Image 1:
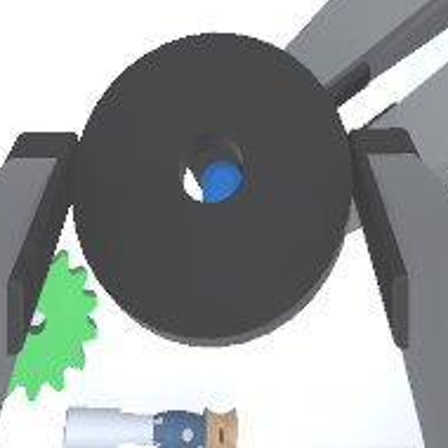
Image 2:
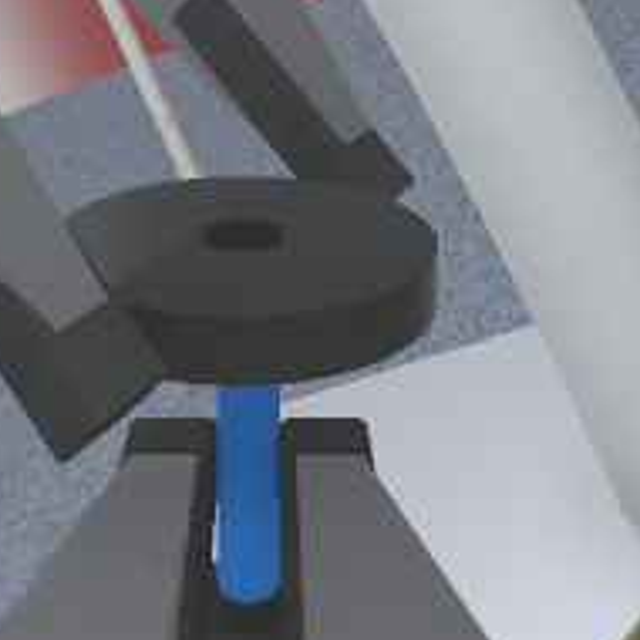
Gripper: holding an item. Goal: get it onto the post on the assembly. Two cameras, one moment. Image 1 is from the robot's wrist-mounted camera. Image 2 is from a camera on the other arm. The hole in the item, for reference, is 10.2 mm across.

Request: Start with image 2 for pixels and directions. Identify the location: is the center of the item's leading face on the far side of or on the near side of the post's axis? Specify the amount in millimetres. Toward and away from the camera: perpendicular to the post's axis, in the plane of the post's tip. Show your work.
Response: Image 2: leading end at (243, 294), post at (247, 328)
Image 1: leading end at (215, 181), post at (222, 180)
Let g be the gap along the axis, d the offset away from image 2's camera, and s the offset to the right in image 2
s ≈ -0.5 mm
In image 2 it looks 3.6 mm out along the axis: 0.87 g + 0.49 d = 3.6
In image 1 it looks -1.1 mm across the axis (right is positive): -0.84 d - 0.54 s = -1.1
Solving: g = 3.2 mm, d = 1.6 mm
Answer: 1.6 mm to the far side

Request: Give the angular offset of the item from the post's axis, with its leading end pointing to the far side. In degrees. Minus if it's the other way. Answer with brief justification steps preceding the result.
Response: If it were straight, the item would be seen about 62° from end-on
It's seen about 68° from end-on
Its back end leans 68 - 62 = 6° to the far side, so its leading end points to the near side
Answer: -6

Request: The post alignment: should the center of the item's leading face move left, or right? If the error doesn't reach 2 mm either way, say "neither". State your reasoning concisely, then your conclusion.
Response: Leading end at (243, 294), post at (247, 328)
Gap along the axis ≈ 3.2 mm
Pushed straight on, it lands at (243, 320)
Its miss has a component of 4.3 px left
Scale that way ≈ 8.68 px/mm
Offset = 4.3 / 8.68 = 0.5 mm
Answer: neither

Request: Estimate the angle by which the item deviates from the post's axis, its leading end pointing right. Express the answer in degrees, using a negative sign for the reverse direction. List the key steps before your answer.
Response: Leading end at (243, 294)
10 mm back along its center line: (243, 209)
If it were straight, that would be at (242, 212)
The difference has a component of 0.7 px right
At about 8.71 px/mm, that's 0.7 / 8.71 = 0.1 mm
Its back end leans asin(0.1 / 10) = 1° that way, so its leading end points left
Answer: -1

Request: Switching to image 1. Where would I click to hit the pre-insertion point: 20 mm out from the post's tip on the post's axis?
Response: (221, 130)

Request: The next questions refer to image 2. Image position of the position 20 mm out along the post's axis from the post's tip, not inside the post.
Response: (246, 160)

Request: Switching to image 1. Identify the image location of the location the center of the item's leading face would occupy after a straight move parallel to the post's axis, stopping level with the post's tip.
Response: (215, 188)
